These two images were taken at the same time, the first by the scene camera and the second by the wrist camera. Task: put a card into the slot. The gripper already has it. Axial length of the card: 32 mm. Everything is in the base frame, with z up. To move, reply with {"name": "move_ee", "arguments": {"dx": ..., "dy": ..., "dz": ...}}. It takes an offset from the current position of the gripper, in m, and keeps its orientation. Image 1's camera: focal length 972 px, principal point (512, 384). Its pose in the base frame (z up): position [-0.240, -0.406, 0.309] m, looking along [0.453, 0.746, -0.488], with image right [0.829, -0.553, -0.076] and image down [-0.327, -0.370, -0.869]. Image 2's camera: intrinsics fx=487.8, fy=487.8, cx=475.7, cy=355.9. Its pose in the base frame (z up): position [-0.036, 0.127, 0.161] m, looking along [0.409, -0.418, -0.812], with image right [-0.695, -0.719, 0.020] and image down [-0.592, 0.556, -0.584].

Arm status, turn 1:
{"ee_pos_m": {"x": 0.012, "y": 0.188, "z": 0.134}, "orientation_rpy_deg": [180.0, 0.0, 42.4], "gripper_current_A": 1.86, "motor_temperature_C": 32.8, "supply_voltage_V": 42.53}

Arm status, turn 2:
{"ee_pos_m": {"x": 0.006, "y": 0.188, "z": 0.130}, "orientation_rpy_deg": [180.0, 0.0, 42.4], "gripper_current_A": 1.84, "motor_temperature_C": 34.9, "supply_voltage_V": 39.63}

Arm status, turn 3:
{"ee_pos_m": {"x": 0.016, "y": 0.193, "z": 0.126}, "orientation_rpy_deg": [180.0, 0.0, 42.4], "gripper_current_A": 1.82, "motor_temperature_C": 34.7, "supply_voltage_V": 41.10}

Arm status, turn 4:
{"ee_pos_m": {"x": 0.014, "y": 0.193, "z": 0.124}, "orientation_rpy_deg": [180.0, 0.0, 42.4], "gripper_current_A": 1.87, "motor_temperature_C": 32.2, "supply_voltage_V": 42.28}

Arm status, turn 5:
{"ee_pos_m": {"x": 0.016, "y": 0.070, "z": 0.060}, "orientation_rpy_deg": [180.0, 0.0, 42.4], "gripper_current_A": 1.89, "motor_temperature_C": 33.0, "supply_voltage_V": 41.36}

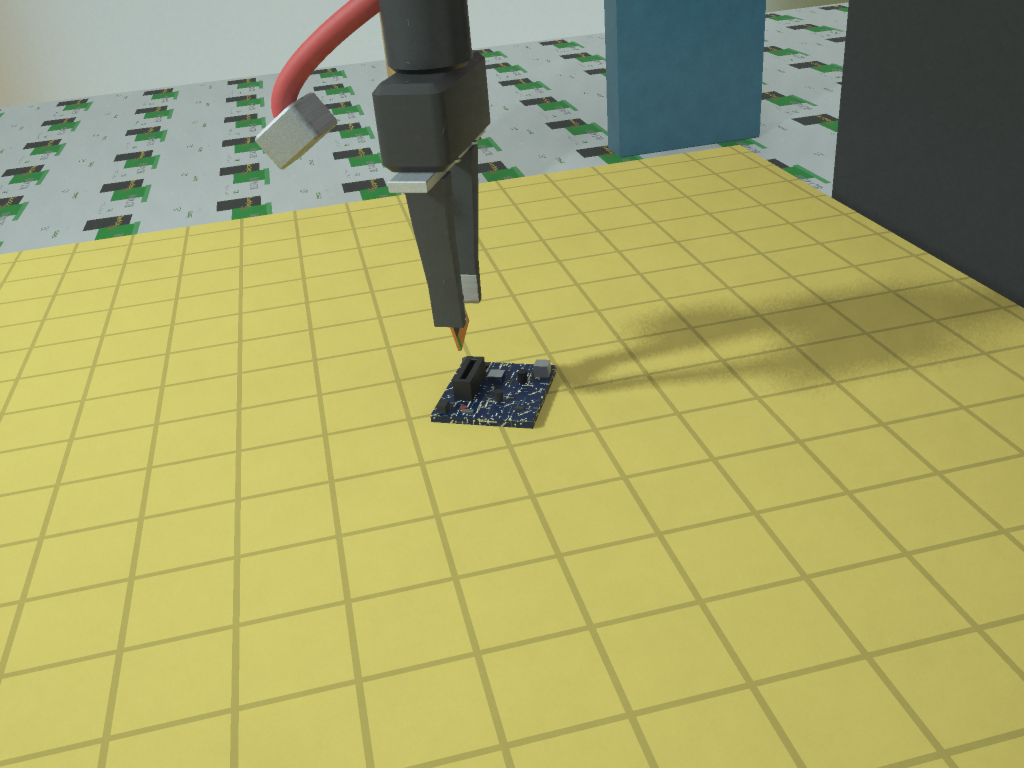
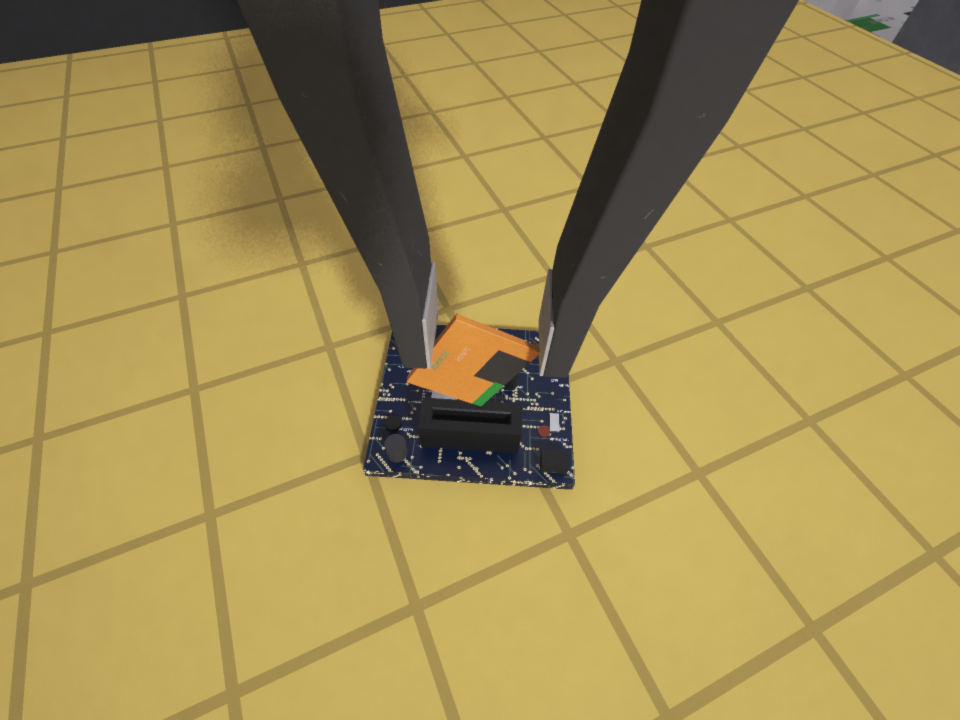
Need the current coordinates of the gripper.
{"x": 0.016, "y": 0.070, "z": 0.060}

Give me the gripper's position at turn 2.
{"x": 0.006, "y": 0.188, "z": 0.130}

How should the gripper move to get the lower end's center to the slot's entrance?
{"name": "move_ee", "arguments": {"dx": -0.003, "dy": -0.008, "dz": -0.019}}
